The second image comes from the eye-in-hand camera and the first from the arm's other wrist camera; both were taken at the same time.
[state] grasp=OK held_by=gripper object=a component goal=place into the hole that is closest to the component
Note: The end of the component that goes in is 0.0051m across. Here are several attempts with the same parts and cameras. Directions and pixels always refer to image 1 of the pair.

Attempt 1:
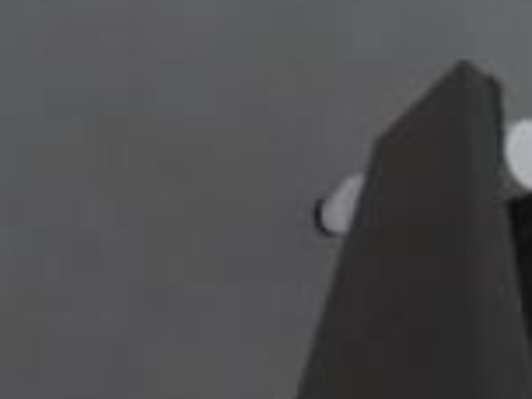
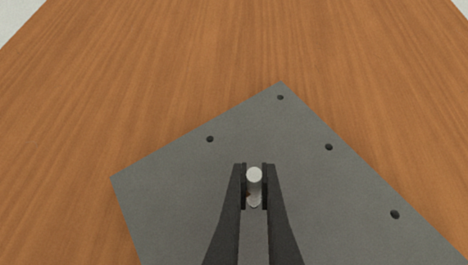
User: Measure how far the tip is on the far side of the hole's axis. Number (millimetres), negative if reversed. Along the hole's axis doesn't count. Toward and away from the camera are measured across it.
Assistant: 0.0
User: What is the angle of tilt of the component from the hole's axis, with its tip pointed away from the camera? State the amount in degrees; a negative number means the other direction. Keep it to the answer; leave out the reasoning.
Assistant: 0
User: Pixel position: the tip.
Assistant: [335, 214]
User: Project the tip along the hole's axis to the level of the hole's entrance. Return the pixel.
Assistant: [331, 215]

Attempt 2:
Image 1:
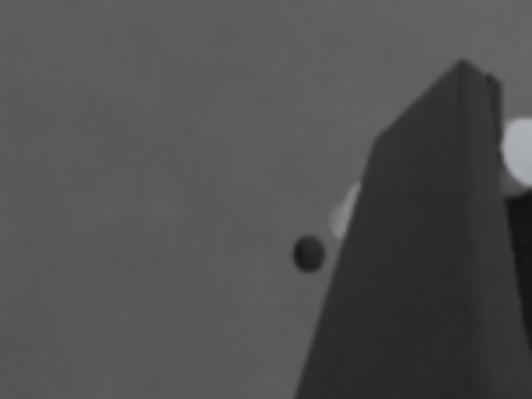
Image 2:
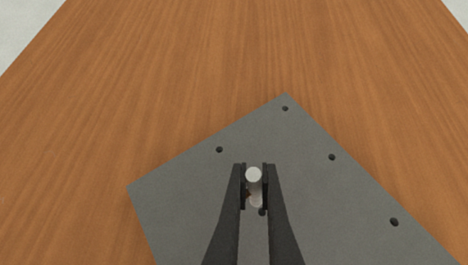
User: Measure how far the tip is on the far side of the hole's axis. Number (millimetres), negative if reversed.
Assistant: -2.3
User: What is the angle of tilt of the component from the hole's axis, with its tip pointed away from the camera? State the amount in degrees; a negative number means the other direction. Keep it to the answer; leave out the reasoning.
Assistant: +2
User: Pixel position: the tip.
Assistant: [344, 221]
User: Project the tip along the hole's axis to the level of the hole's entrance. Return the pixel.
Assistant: [293, 236]
